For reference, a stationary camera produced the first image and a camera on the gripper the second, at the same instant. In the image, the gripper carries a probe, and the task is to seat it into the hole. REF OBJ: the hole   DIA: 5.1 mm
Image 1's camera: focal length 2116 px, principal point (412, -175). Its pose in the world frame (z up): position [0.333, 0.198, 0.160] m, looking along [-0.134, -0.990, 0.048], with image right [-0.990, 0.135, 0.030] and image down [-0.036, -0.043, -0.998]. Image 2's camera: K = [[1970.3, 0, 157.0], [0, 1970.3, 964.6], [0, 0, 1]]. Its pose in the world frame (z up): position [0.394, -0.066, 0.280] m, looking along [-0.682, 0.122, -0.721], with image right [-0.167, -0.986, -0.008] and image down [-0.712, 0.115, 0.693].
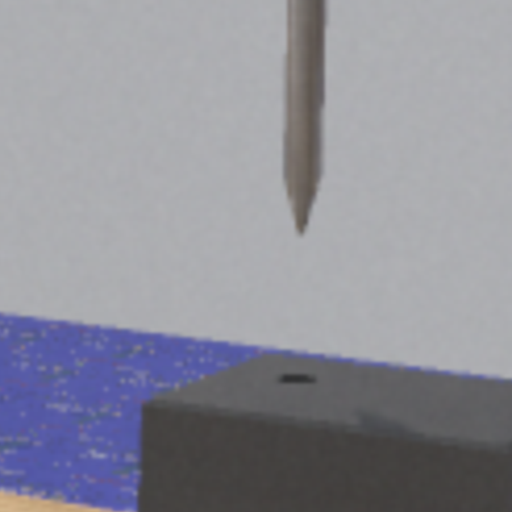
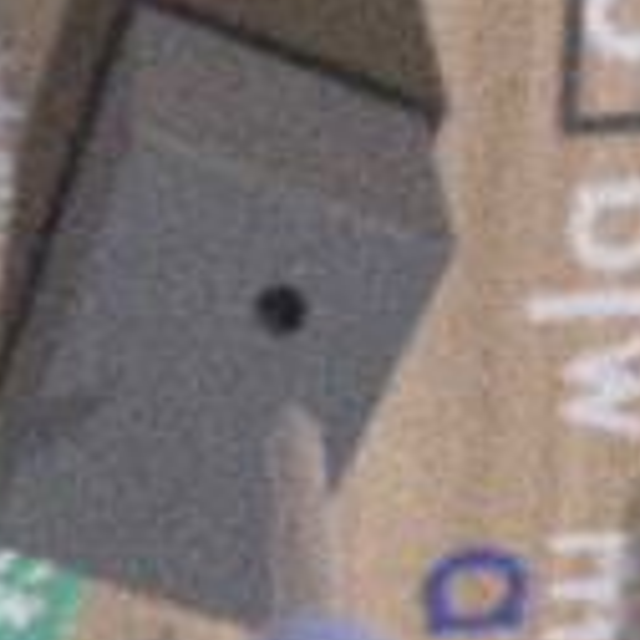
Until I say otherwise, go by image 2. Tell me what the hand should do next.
It's lined up and straight, so guide it straight in.
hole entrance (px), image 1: (297, 379)
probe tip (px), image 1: (300, 234)
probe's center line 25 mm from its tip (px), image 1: (306, 30)
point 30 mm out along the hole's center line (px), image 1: (305, 132)
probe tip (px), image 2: (288, 400)
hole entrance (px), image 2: (279, 310)
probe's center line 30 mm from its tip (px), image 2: (305, 590)
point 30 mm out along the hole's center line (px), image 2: (293, 475)
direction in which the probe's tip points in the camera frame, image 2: [0.00, -0.69, 0.73]
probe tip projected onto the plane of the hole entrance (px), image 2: (280, 309)
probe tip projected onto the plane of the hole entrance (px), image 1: (296, 379)
